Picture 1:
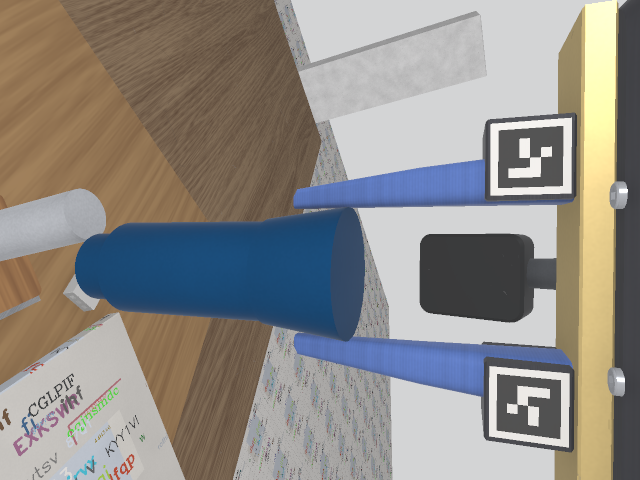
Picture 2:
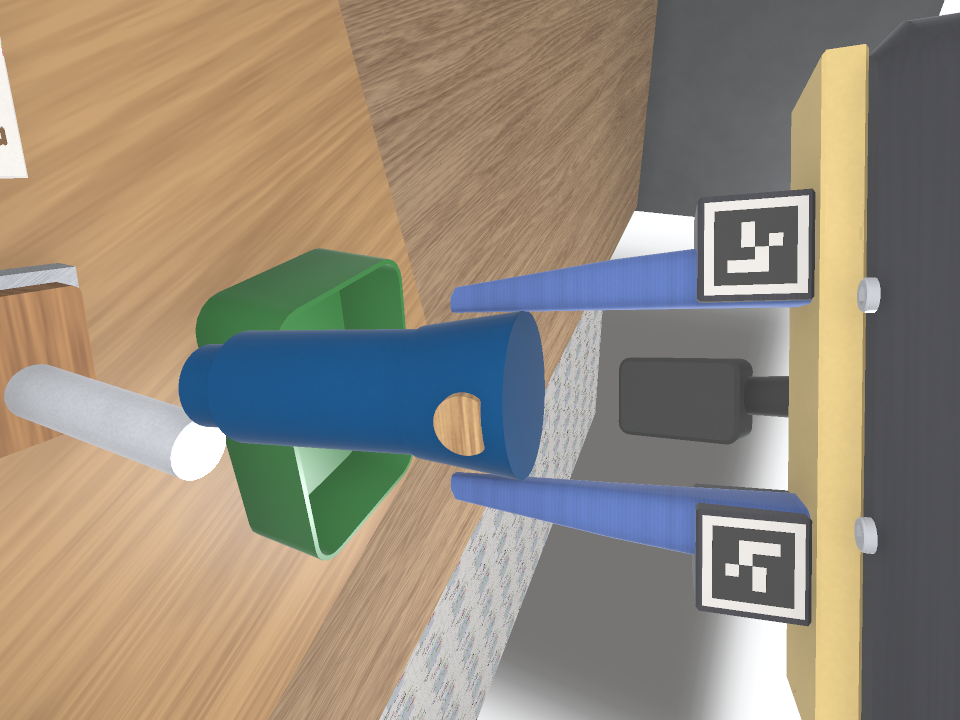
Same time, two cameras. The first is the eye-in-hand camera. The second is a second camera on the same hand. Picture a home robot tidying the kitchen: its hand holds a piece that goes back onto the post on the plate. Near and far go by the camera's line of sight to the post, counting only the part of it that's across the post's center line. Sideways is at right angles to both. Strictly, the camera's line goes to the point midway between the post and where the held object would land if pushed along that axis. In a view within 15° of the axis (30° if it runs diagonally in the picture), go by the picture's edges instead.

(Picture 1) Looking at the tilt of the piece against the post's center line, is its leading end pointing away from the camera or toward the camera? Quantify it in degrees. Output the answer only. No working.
5° away
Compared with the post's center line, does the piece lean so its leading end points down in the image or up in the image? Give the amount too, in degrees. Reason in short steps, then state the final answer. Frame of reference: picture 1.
Leading end at [102, 265]
50 mm back along its center line: [245, 270]
If it were straight, that would be at [246, 235]
The difference has a component of 32.4 px down in the image
At about 3.61 px/mm, that's 32.4 / 3.61 = 9.0 mm
Its back end leans asin(9.0 / 50) = 10° that way, so its leading end points up in the image
So: 10° up
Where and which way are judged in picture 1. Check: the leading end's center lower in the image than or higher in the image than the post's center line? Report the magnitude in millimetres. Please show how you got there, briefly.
Leading end at [102, 265], post at [86, 214]
Gap along the axis ≈ 2.0 mm
Pushed straight on, it lands at [96, 267]
Its miss has a component of 53.9 px down in the image
Scale that way ≈ 3.24 px/mm
Offset = 53.9 / 3.24 = 16.6 mm
So: 16.6 mm lower
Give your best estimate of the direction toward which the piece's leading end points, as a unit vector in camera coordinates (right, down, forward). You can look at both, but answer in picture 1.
[-0.95, 0.00, 0.32]
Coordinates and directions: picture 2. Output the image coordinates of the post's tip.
[199, 448]
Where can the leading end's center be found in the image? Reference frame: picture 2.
[212, 385]
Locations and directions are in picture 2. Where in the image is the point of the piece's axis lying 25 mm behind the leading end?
[297, 387]
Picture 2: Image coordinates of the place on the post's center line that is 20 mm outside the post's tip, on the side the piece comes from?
[261, 470]
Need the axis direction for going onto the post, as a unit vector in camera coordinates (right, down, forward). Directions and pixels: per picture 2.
[-0.91, -0.19, 0.36]
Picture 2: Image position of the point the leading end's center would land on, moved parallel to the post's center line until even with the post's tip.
[206, 383]
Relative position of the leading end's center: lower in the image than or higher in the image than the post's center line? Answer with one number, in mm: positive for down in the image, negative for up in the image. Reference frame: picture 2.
-15.3
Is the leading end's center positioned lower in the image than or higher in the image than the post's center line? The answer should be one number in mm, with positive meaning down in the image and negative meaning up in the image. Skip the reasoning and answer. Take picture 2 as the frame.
-15.3
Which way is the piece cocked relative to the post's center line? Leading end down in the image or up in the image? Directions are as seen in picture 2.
down
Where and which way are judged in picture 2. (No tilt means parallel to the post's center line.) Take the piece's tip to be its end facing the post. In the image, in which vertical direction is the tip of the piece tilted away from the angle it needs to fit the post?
Down
